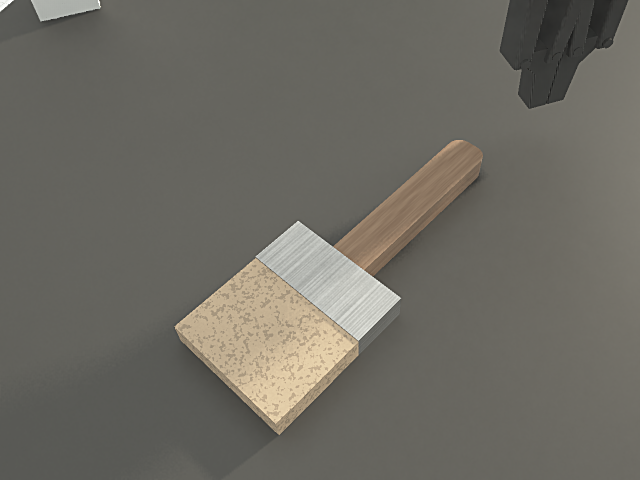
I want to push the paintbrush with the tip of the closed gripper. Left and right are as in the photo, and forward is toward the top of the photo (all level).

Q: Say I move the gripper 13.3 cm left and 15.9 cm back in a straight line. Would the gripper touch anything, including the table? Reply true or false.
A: false
